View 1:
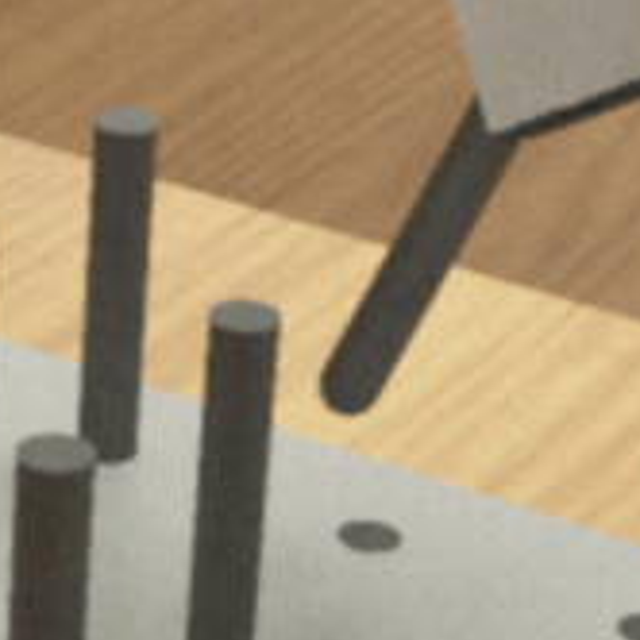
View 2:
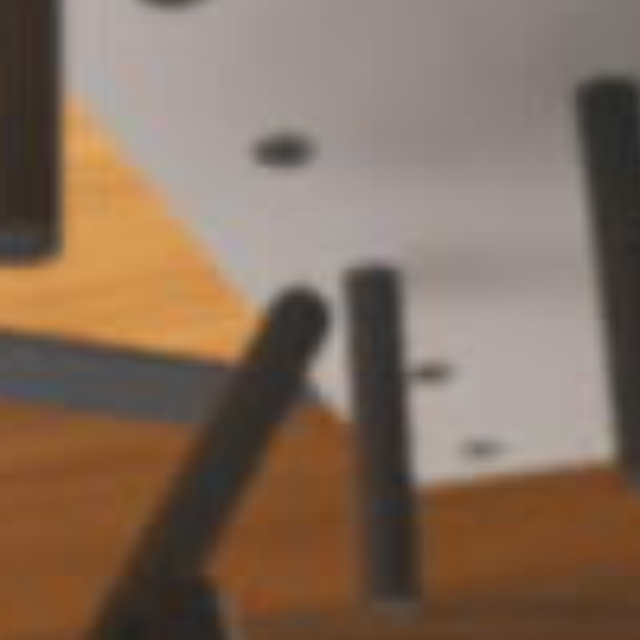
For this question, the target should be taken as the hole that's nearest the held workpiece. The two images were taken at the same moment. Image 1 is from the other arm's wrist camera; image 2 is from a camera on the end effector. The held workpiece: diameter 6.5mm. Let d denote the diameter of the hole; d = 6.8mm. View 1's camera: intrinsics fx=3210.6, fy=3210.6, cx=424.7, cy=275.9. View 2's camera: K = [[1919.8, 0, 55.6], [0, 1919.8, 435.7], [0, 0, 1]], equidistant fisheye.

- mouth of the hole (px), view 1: (369, 536)
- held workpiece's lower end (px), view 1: (334, 412)
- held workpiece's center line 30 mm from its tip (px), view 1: (480, 151)
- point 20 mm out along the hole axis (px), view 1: (387, 361)
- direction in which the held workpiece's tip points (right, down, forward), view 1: [-0.48, 0.87, 0.12]
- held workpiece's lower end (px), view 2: (313, 293)
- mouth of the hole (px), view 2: (287, 151)
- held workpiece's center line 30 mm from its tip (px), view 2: (169, 554)
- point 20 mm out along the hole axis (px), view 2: (297, 344)
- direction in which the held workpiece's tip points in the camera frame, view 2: [0.48, -0.80, 0.35]
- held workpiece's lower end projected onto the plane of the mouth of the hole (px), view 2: (306, 173)
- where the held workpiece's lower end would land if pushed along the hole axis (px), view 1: (324, 523)
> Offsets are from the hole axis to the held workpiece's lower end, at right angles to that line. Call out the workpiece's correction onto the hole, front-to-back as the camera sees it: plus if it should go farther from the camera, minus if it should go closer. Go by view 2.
-4.7 mm
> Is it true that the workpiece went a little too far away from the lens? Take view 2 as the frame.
Yes
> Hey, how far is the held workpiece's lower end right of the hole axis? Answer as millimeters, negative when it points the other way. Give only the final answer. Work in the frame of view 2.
1.8
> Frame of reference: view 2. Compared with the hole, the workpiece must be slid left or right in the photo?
Left
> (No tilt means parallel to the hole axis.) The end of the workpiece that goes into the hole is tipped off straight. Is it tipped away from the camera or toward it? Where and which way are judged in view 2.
away
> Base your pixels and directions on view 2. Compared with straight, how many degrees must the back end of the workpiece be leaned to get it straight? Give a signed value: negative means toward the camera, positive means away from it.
+8°
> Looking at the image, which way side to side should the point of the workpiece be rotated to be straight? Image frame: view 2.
Left
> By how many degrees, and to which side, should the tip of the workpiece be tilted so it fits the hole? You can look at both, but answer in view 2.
28° to the left
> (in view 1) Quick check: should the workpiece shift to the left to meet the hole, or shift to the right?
It should shift to the right.
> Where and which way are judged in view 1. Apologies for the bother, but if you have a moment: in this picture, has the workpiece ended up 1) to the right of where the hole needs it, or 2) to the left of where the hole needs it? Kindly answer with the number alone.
2
